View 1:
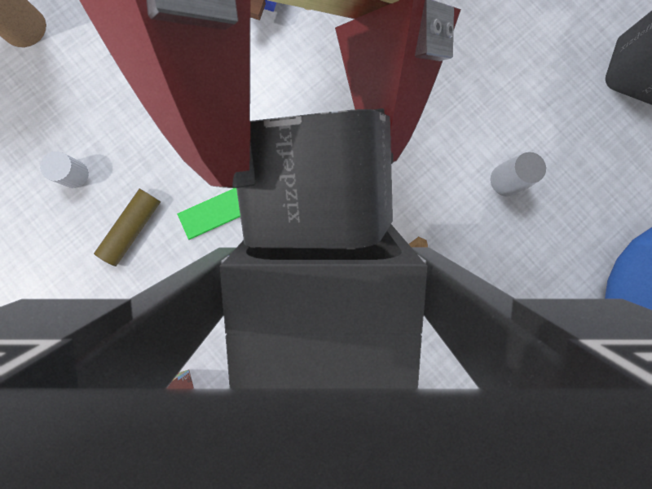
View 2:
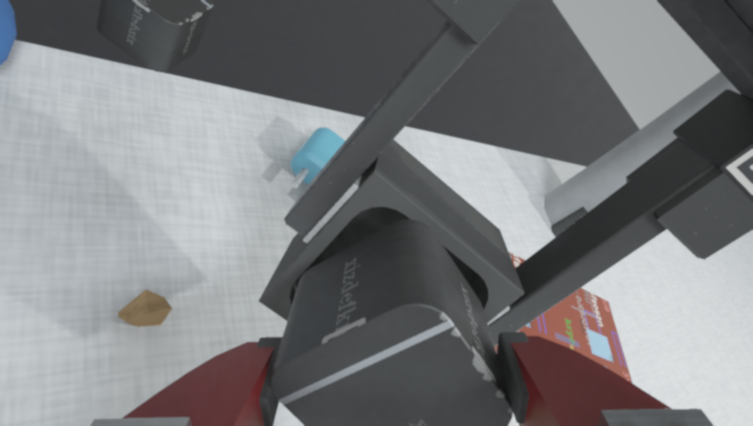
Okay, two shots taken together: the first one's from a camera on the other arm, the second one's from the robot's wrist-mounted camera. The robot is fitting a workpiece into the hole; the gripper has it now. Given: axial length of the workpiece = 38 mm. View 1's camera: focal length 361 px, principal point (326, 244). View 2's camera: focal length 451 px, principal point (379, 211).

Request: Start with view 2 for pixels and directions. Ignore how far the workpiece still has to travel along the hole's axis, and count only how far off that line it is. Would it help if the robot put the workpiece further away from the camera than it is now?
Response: Yes
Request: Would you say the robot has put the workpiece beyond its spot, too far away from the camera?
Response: No
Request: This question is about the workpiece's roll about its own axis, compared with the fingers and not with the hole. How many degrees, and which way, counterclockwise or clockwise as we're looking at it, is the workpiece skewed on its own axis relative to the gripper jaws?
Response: 31 degrees counterclockwise
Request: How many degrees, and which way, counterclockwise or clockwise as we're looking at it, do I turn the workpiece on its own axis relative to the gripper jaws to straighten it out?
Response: 31 degrees clockwise
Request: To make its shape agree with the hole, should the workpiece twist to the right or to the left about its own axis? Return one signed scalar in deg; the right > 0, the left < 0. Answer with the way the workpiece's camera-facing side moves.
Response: -18
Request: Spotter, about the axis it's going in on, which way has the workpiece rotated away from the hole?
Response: Clockwise
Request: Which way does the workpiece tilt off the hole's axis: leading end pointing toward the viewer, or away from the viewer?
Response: Toward
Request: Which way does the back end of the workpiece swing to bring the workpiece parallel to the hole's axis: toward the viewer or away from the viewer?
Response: Toward
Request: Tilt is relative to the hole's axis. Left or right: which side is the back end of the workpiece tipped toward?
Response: Right
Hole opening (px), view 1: (324, 239)
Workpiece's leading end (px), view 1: (323, 231)
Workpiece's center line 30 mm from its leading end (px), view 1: (316, 144)
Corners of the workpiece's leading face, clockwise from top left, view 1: (234, 247), (290, 218), (395, 217), (375, 249)
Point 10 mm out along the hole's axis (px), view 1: (324, 212)
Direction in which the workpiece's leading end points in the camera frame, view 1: [0.08, 0.96, 0.26]
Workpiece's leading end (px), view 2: (391, 300)
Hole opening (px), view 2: (387, 298)
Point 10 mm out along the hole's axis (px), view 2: (385, 317)
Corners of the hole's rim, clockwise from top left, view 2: (376, 191), (503, 294), (395, 384), (276, 301)
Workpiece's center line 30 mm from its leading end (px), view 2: (392, 376)
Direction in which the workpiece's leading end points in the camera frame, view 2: [0.02, -0.45, 0.89]
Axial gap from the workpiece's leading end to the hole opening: 0.37 cm
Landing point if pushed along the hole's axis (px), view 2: (392, 293)
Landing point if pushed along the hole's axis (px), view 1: (323, 240)
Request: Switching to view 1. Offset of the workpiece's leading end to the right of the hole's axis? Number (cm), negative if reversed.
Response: -0.02
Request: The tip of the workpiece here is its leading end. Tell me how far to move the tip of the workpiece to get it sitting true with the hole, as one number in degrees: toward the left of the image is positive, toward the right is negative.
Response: 4°
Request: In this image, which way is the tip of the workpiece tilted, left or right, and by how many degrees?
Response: Right, 4 degrees
